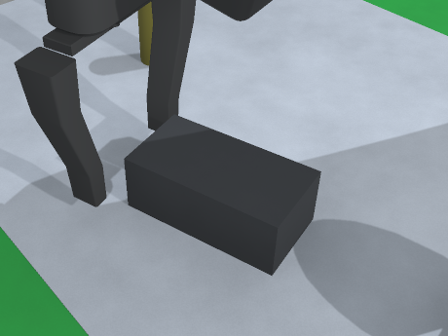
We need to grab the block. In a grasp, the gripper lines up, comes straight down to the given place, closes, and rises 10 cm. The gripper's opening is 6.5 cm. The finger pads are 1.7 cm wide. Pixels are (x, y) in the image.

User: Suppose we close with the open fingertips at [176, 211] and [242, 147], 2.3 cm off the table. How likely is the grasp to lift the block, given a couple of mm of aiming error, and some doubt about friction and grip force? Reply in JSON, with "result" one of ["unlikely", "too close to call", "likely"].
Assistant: {"result": "likely"}
